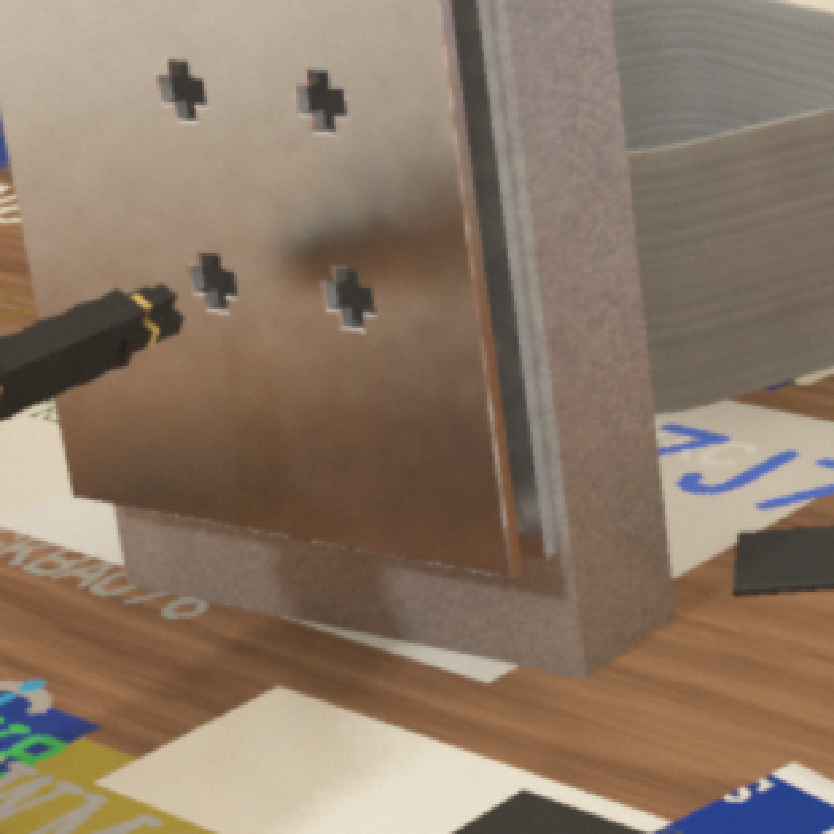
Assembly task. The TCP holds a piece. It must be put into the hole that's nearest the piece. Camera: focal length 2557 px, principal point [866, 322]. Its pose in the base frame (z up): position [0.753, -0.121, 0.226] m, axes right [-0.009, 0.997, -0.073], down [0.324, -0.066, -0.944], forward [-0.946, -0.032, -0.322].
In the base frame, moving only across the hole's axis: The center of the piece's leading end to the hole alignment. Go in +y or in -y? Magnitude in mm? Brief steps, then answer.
Move down in the image ≈ -0.7 mm, along [0.18, 0.33, -0.93]
Move away from the camera ≈ 4.3 mm, along [-0.45, -0.81, -0.38]
y: -0.7 × 0.33 + 4.3 × -0.81 = -3.7 mm
Answer: 3.7 mm -y
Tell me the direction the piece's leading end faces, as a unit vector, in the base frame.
[-0.87, 0.49, 0.00]
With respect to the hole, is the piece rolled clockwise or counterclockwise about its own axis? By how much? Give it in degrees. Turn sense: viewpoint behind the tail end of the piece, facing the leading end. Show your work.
Across its leading end, its midline runs from [146, 293] to [182, 323]
Matched to the hole, that would run from [145, 306] to [183, 311]
So it's rolled about 32° clockwise
Answer: 32 degrees clockwise
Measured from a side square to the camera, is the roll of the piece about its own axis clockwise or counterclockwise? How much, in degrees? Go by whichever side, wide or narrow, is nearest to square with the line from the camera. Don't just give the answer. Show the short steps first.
Across its leading end, its midline runs from [146, 293] to [182, 323]
Square to the camera, that would run from [153, 285] to [175, 332]
So it's rolled about 35° counterclockwise
Answer: 35 degrees counterclockwise
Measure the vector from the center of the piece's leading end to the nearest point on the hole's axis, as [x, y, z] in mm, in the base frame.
[-2.1, -3.7, -1.0]
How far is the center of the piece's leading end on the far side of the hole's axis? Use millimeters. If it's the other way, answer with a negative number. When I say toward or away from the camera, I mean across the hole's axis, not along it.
-4.3
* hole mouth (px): [212, 282]
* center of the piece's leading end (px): [164, 308]
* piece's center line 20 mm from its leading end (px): [63, 352]
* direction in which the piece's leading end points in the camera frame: [0.49, -0.31, 0.81]
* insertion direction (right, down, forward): [0.49, -0.31, 0.81]
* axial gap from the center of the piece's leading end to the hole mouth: 14.6 mm
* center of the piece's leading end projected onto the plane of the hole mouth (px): [232, 279]
